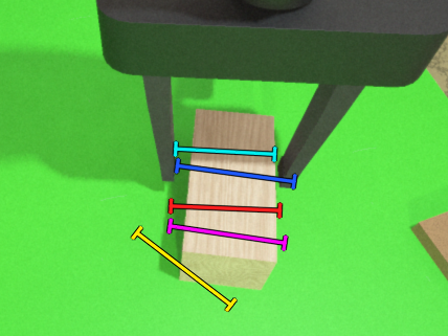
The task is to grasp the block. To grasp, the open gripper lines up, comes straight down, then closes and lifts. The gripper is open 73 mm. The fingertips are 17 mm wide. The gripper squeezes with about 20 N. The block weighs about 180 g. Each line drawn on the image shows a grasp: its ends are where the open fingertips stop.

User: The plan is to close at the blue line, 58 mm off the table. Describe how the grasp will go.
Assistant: The fingers miss it, and close on air.
